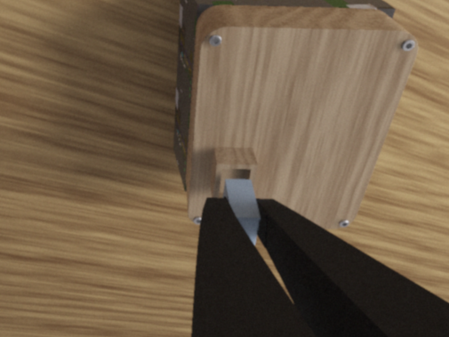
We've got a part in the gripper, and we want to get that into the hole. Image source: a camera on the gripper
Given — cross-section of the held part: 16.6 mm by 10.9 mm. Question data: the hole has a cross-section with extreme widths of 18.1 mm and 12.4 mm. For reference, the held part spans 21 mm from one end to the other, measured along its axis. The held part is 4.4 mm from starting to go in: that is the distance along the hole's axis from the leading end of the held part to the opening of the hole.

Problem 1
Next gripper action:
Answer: It's lined up and straight, so push it straight in.

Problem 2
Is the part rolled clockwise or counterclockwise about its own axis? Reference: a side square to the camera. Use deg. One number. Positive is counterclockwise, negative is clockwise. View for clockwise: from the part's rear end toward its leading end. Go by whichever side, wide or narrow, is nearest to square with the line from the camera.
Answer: -14
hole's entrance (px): (234, 184)
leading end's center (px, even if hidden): (235, 192)
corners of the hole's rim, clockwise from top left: (222, 168), (251, 169), (245, 199), (218, 198)
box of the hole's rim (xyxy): [218, 168, 251, 199]
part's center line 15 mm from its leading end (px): (241, 220)
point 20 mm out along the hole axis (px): (241, 221)
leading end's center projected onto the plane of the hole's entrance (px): (234, 185)
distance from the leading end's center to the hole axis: 0.4 mm
